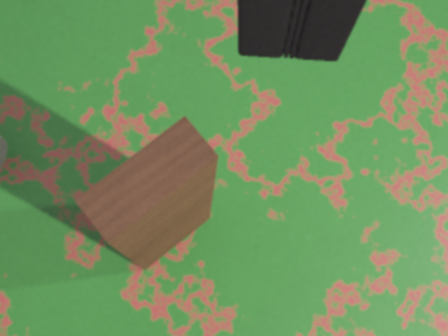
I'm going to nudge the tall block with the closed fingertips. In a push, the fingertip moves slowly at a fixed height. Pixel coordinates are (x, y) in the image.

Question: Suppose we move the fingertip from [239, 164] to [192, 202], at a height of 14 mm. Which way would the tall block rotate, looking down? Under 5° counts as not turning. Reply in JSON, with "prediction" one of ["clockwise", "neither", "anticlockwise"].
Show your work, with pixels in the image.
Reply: In the image, it goes mostly left.
The center of mass is at [160, 211]. Projected to the push's height, it's at [166, 227].
The push's line passes through the center of mass.
Pushing left, through the center of mass, slides it with almost no turn.
Answer: {"prediction": "neither"}
